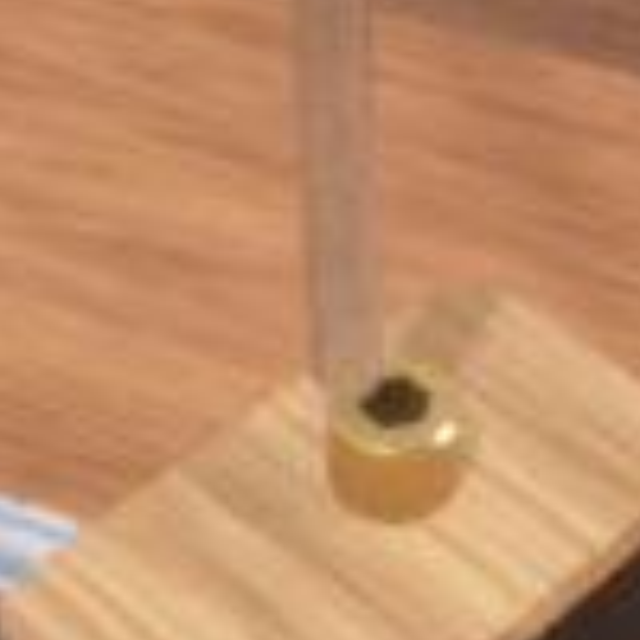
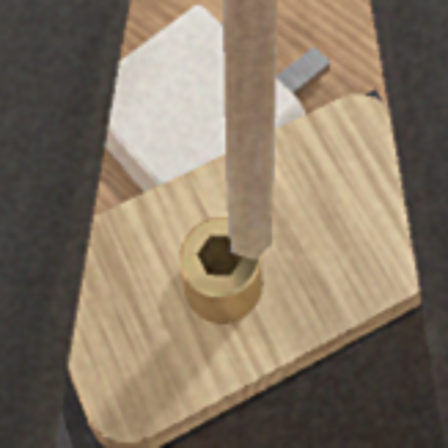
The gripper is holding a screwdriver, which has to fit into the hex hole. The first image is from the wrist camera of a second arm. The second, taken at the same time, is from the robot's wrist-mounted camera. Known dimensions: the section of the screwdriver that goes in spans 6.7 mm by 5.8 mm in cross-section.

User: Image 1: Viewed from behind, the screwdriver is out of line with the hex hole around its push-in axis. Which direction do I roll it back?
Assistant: Counterclockwise
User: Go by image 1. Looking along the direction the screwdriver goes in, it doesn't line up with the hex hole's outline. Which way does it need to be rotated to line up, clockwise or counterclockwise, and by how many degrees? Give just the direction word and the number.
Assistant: counterclockwise 14.6
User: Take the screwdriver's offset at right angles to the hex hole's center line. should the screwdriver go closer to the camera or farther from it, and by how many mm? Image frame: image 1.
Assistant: farther from the camera, 2 mm
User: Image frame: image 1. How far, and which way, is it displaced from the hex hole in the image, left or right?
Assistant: 4 mm left
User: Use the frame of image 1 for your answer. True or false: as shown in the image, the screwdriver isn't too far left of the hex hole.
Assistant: False
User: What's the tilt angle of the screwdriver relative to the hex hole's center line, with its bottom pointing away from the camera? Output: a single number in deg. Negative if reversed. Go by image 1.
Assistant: 0.4
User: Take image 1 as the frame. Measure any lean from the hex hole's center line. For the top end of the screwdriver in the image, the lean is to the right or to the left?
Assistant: left
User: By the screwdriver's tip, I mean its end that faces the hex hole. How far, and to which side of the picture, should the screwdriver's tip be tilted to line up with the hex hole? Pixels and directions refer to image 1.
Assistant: 2.1° to the left
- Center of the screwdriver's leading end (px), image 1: (347, 377)
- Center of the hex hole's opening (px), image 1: (394, 401)
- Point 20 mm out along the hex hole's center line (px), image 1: (397, 231)
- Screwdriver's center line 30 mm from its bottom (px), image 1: (335, 112)
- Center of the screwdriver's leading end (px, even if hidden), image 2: (250, 239)
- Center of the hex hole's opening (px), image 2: (220, 255)
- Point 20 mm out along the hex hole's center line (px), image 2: (213, 186)
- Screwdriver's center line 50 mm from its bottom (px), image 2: (250, 46)
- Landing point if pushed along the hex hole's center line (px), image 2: (251, 253)
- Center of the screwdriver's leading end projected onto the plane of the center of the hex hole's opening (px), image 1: (347, 414)
